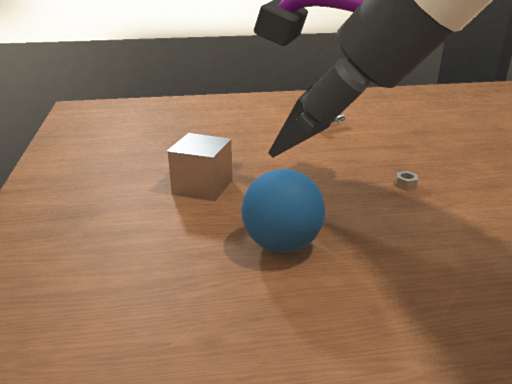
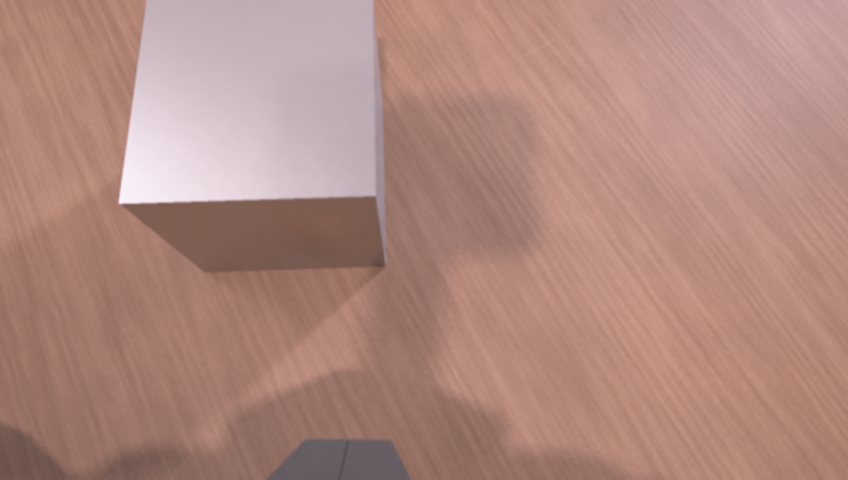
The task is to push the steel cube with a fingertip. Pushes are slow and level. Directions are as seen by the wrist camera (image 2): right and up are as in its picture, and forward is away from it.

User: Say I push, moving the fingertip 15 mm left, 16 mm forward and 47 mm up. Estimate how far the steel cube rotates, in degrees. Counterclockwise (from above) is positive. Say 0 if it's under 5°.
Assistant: 0

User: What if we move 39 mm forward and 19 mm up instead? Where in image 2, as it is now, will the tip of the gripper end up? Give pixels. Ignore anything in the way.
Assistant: (371, 308)

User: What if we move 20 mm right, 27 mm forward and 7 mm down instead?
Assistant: (461, 436)

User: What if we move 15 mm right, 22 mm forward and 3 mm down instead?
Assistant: (435, 427)

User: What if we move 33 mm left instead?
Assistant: (150, 451)
